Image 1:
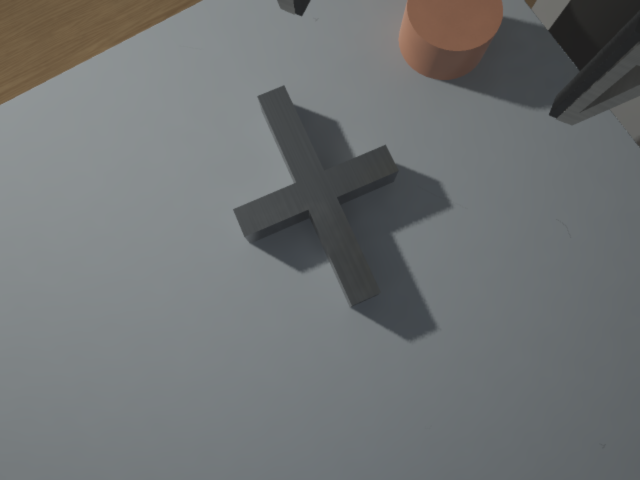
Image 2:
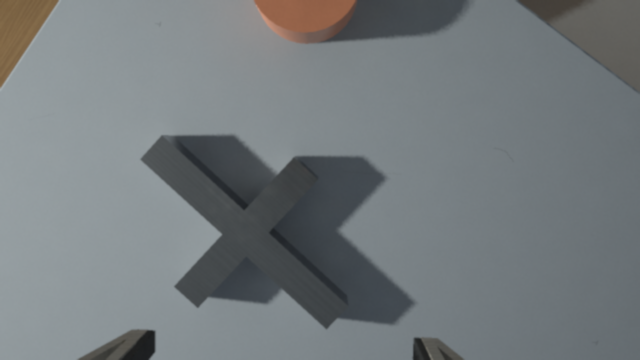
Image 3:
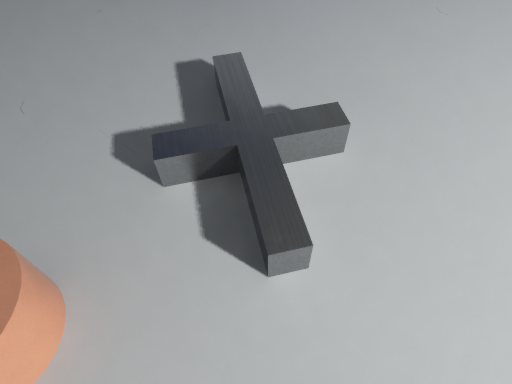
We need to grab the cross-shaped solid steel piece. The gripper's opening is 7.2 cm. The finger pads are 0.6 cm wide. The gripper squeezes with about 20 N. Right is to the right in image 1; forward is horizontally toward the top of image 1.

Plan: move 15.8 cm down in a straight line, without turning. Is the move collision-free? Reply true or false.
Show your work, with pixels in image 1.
Path of the gripper's tip: [426, 56] to [370, 208]
Height above the table: 19.0 cm to 3.2 cm
Nothing is in the way.
Answer: true
